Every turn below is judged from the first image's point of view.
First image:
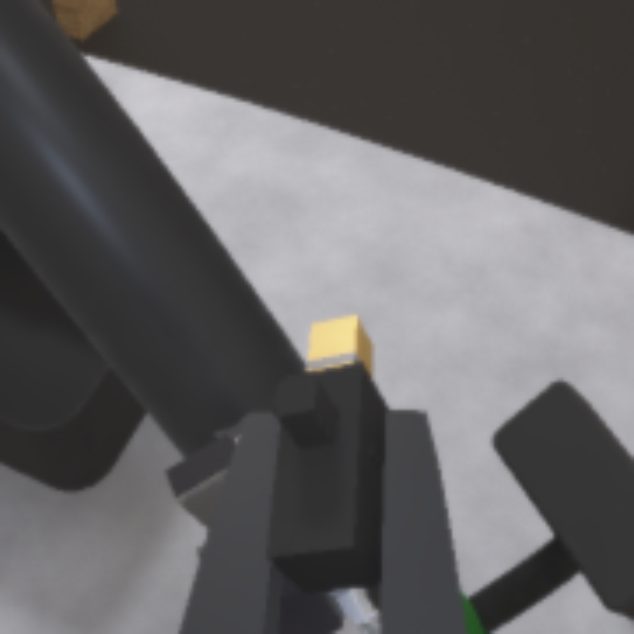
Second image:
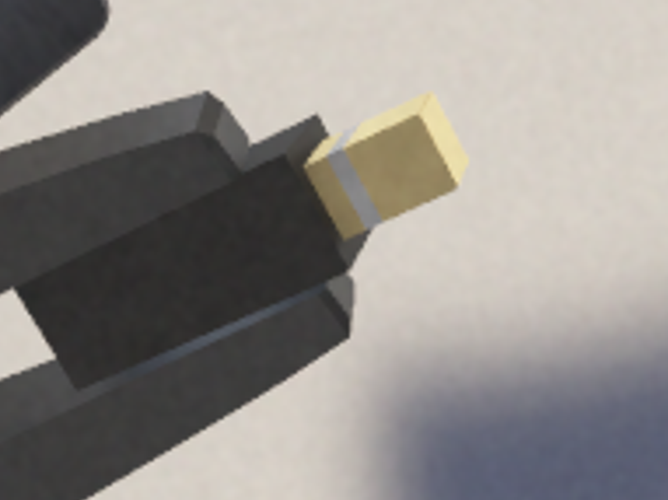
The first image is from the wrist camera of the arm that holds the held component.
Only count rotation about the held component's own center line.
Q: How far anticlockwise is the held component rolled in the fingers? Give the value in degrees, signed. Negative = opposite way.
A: 16
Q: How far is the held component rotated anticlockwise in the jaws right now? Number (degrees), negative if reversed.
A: 16
